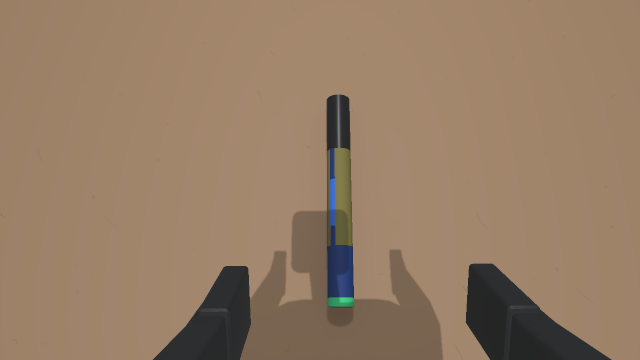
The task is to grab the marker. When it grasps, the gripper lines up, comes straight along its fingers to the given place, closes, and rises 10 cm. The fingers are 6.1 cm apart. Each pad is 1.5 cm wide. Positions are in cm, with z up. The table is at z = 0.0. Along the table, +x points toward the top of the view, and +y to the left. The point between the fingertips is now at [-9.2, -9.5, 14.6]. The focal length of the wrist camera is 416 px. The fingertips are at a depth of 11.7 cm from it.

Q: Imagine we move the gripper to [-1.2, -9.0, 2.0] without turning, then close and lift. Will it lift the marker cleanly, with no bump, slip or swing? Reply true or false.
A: false

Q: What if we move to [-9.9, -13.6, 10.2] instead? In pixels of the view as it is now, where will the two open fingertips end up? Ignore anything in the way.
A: [376, 323] and [539, 321]

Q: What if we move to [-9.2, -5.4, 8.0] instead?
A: [179, 306] and [321, 305]

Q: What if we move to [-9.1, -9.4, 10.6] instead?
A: [264, 300] and [428, 298]
